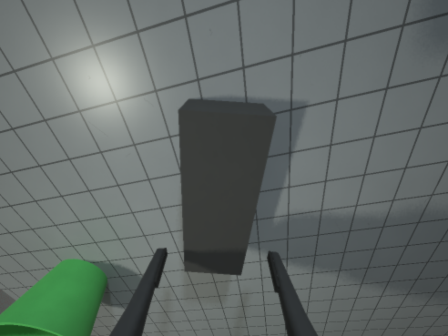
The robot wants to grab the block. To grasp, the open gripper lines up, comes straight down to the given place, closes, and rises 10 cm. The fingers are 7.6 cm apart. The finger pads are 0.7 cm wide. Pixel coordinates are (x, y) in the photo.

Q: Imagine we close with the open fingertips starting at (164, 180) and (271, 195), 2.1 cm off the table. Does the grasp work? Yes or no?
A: Yes
